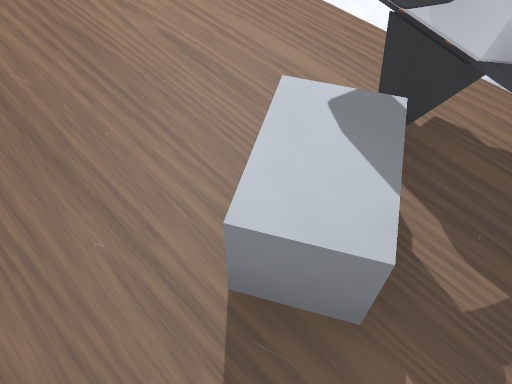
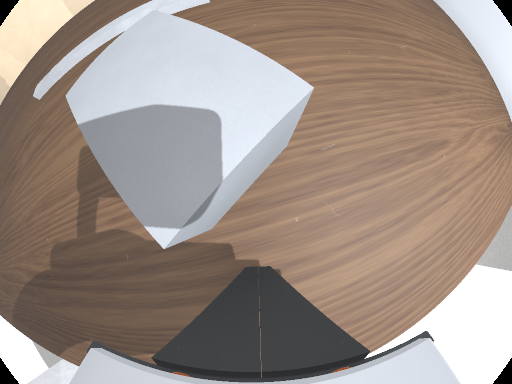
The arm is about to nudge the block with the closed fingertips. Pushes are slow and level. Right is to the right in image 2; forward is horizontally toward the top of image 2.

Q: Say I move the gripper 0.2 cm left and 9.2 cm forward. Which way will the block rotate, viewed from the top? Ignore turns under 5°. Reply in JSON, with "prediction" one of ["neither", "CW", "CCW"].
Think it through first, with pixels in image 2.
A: The push goes from [258, 273] to [254, 107].
In image 2, it goes mostly up.
The center of mass is at [173, 112]. Projected to the push's height, it's at [187, 130].
The push's line passes right of the center of mass.
Pushing up, right of the center of mass, turns it counterclockwise.
Answer: {"prediction": "CCW"}

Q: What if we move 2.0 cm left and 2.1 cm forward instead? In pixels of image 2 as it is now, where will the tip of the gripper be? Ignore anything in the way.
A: [219, 233]
